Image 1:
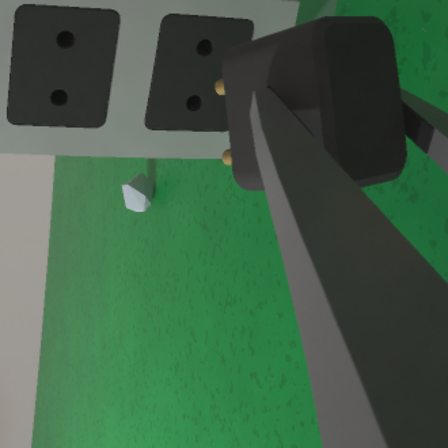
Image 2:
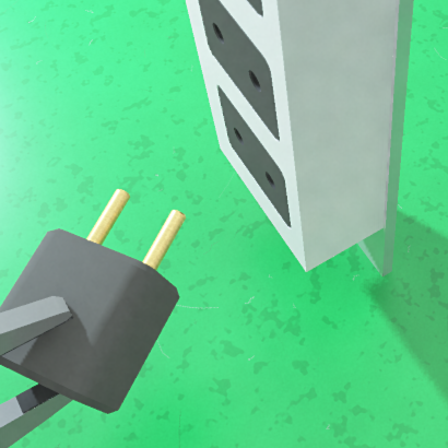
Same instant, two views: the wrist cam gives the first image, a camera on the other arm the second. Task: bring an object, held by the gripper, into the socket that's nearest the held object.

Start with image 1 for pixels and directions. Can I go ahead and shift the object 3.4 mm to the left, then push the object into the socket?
No. That move goes the wrong way. Swing the object's rear end 13° to the left and 31° toward the bottom of the picture, pivoting on its tip. Turn it 4° clockwise, as seen from its rear end. Shift the object 3.4 mm to the right. Then guide it straight in.
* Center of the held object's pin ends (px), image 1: [224, 122]
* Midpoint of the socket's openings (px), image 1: [199, 75]
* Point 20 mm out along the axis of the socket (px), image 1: [221, 103]
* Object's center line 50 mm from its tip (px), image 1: [354, 101]
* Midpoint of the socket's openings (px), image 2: [254, 158]
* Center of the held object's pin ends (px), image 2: [151, 202]
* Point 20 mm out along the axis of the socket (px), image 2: [193, 189]
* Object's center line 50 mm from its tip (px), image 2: [53, 369]
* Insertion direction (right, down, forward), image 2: [0.83, -0.45, 0.34]
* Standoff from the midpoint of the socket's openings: 32.1 mm
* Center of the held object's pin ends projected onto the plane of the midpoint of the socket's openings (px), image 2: [253, 151]
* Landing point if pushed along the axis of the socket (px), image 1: [189, 75]
